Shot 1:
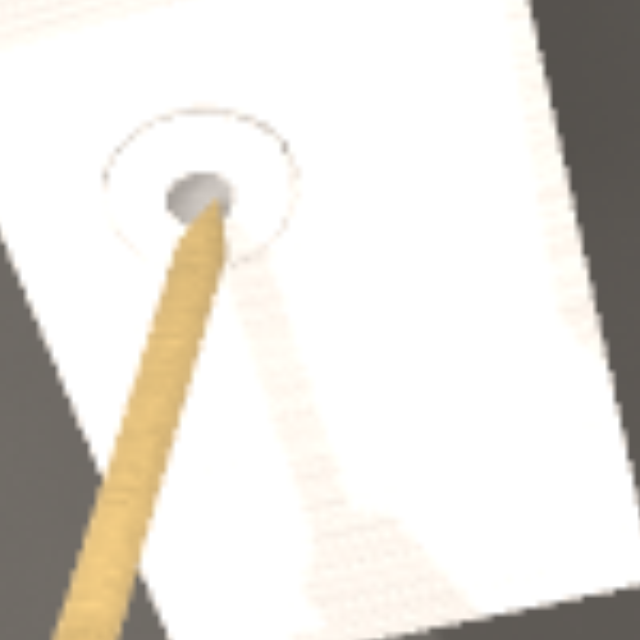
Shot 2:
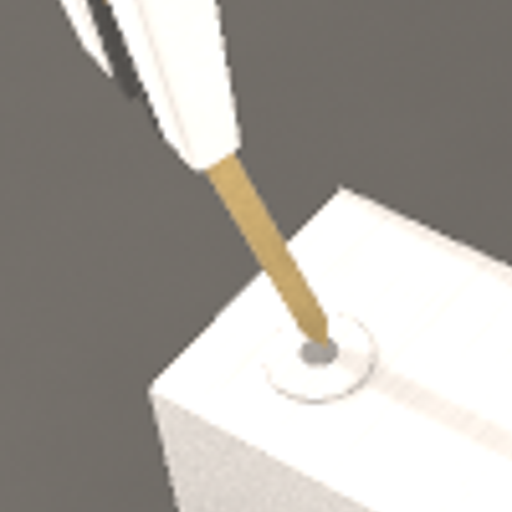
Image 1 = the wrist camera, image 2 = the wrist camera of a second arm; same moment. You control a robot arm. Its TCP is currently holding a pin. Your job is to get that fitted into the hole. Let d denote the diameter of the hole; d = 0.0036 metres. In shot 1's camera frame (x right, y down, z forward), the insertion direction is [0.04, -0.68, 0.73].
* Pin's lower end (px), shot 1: (215, 202)
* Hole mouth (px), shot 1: (200, 199)
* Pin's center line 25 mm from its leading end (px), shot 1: (116, 537)
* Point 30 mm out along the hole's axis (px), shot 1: (240, 618)
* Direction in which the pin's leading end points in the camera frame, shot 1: [0.27, -0.68, 0.68]
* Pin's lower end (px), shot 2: (326, 345)
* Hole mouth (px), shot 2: (319, 351)
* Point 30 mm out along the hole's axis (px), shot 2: (281, 118)
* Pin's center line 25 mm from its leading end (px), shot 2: (241, 198)
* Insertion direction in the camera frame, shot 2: [0.03, 0.73, 0.69]
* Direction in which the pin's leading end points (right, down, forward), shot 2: [0.20, 0.59, 0.78]
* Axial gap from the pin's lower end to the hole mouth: 0.2 mm
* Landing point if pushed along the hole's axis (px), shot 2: (326, 347)
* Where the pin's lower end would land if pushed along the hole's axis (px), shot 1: (215, 200)
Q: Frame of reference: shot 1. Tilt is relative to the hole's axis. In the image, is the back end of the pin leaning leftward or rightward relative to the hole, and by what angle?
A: Leftward, 13.9°
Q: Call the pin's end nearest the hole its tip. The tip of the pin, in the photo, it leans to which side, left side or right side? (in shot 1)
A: right
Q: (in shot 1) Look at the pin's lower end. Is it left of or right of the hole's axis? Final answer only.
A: Right
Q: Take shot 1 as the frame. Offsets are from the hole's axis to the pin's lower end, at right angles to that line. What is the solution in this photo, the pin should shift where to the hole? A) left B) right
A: A
